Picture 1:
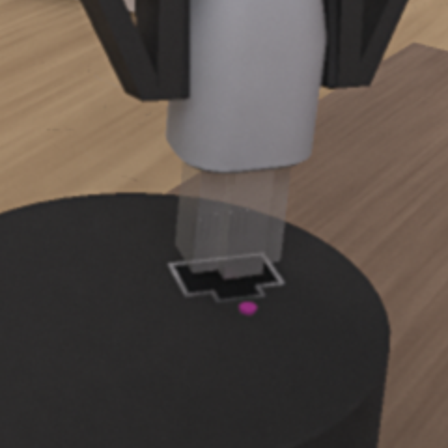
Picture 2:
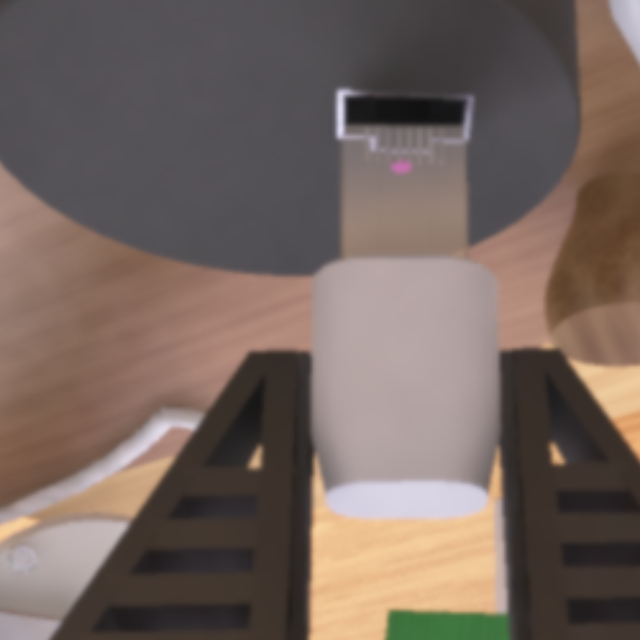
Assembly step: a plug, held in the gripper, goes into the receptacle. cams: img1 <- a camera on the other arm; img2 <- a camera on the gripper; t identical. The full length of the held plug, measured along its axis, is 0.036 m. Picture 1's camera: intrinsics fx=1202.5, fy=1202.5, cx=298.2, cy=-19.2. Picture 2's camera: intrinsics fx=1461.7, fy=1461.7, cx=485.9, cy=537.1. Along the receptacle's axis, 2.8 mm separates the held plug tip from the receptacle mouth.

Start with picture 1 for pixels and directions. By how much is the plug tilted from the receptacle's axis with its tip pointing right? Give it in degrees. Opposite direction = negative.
-1

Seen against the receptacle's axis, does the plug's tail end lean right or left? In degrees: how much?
right, 1°

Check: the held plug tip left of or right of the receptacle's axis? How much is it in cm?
0.00 cm

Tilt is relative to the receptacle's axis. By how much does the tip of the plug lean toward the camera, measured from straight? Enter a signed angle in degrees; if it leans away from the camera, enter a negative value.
-2°

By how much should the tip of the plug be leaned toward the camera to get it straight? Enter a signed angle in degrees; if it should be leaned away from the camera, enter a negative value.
2°
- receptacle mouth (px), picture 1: (225, 273)
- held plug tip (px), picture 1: (227, 254)
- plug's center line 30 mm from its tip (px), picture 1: (250, 31)
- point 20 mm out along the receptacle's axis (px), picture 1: (237, 127)
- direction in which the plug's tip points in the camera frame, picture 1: [-0.11, 0.94, 0.31]
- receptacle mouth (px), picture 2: (404, 117)
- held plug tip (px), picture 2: (404, 141)
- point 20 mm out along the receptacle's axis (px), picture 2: (404, 303)
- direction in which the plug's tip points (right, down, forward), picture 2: [-0.02, -0.97, 0.26]
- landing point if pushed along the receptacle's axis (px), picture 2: (404, 116)
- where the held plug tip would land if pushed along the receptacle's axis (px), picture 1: (225, 273)
